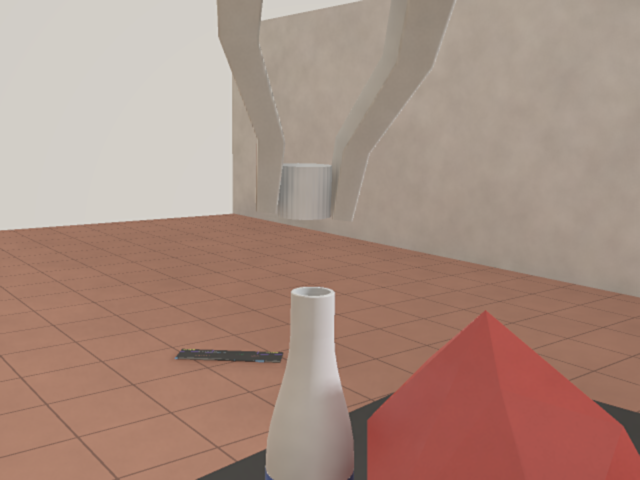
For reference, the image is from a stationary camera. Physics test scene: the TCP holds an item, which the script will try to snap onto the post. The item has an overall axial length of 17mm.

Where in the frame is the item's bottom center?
x=304, y=215
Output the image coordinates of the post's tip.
x=312, y=291
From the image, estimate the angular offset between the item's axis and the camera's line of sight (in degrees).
81.8°
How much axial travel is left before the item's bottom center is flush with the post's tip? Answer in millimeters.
18.4 mm
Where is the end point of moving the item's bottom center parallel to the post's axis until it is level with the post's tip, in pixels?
x=303, y=269
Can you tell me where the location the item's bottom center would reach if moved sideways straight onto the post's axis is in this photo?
x=313, y=230
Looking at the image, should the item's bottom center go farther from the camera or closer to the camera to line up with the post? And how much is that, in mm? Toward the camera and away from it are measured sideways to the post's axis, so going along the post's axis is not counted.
Closer, 32.0 mm
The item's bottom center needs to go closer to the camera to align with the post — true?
Yes
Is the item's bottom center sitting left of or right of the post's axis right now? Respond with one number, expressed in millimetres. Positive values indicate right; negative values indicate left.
-3.1
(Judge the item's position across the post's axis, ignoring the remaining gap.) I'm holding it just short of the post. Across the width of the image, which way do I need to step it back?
To the right.
